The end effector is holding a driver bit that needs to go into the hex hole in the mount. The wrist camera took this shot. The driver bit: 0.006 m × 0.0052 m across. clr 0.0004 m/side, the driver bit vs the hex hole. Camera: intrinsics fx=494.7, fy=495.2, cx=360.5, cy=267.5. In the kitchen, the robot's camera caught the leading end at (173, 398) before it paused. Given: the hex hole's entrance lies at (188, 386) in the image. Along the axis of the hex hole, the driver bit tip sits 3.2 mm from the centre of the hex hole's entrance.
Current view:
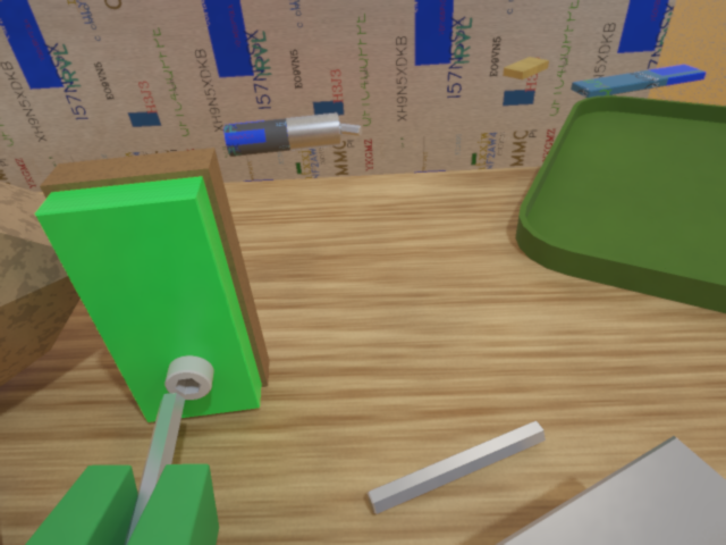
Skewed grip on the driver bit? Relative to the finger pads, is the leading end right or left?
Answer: left
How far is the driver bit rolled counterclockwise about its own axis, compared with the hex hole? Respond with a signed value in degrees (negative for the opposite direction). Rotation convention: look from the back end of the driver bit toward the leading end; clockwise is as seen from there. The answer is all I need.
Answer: -3
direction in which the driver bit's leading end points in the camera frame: [-0.11, -0.60, 0.79]
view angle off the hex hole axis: 51 degrees
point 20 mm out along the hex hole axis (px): (173, 455)
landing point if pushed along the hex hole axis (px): (175, 388)
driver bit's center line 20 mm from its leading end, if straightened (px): (156, 471)
